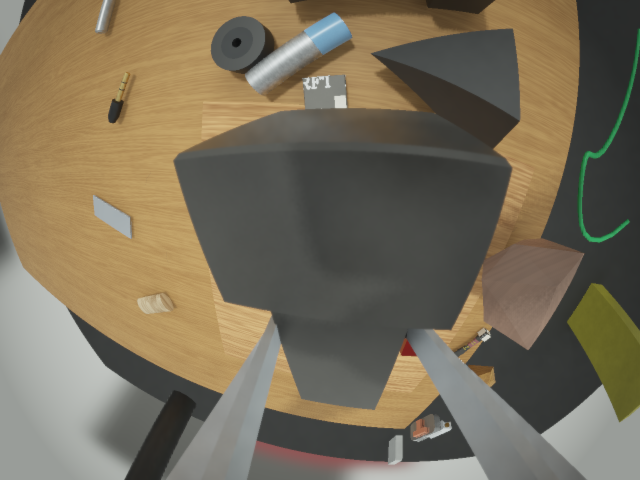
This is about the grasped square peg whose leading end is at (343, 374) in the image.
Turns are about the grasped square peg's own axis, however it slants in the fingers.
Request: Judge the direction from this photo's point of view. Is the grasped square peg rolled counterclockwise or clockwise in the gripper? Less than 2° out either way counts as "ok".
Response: clockwise
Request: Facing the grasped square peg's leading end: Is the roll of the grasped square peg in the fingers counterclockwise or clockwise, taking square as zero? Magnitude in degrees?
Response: 12.6° counterclockwise
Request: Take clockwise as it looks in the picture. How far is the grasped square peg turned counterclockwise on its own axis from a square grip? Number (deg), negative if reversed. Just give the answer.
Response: -12.6
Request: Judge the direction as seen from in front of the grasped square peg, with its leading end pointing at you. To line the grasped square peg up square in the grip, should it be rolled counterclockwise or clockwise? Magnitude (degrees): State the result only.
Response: 12.6° clockwise
